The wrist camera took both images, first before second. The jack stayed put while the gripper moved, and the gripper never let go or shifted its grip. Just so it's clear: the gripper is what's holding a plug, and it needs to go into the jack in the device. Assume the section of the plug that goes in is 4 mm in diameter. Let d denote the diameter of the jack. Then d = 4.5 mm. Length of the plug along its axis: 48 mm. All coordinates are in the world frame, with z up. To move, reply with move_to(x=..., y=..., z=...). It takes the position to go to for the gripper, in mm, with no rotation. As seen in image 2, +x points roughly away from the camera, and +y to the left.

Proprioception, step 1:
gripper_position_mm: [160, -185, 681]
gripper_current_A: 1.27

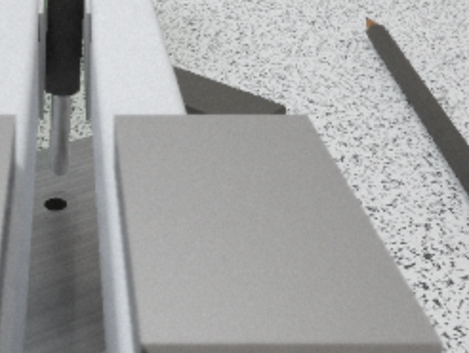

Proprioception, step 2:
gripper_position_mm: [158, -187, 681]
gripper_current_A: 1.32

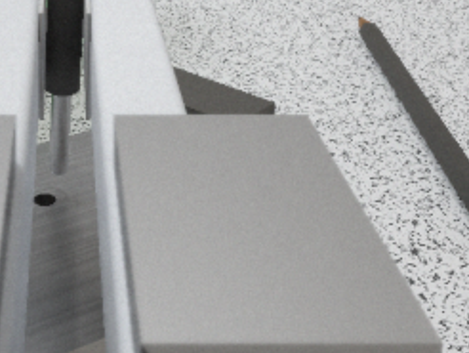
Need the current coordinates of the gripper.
[158, -187, 681]

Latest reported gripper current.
1.32 A

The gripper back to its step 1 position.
move_to(x=160, y=-185, z=681)

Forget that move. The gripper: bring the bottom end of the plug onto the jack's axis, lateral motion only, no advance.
move_to(x=154, y=-185, z=681)
